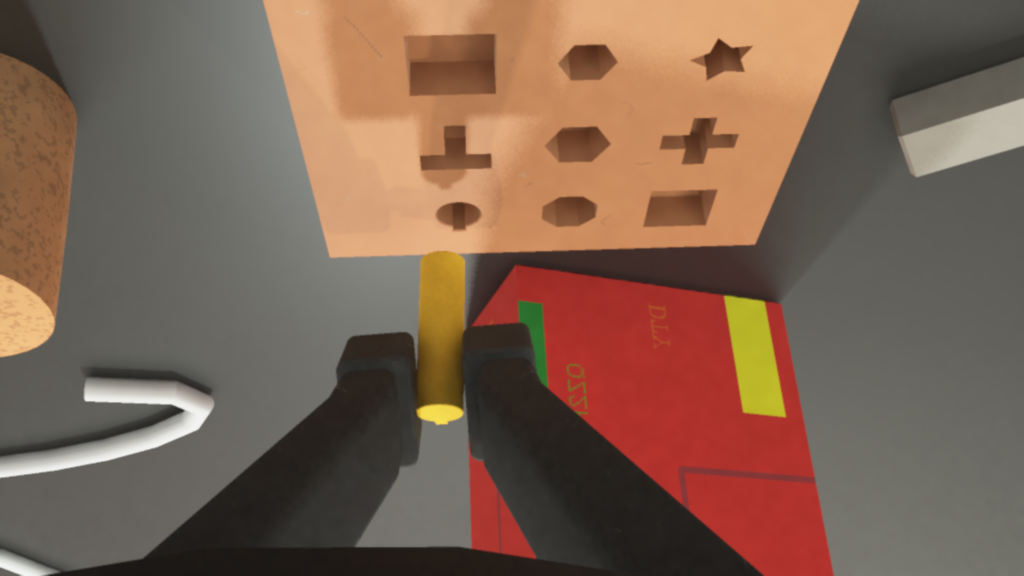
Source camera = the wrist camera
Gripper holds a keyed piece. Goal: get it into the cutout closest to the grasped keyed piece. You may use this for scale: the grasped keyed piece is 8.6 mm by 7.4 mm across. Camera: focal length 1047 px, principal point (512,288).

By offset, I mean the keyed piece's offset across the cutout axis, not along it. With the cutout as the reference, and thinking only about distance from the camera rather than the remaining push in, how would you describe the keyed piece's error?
Closer to the camera than the target
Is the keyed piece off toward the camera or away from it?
toward
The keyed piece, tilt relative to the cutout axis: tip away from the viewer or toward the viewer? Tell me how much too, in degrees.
Toward, 1°
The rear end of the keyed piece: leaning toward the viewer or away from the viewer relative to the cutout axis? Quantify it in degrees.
Away, 1°
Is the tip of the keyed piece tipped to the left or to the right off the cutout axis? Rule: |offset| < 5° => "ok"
ok
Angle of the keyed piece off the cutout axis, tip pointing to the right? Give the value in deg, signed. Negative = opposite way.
2
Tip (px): (442,261)
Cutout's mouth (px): (458,215)
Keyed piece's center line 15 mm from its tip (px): (441,343)
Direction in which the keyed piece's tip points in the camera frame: [-0.01, -0.89, 0.46]
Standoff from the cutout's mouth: 10.7 mm
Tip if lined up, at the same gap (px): (459,268)
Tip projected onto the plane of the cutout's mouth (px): (441,207)
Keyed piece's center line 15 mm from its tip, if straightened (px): (444,342)
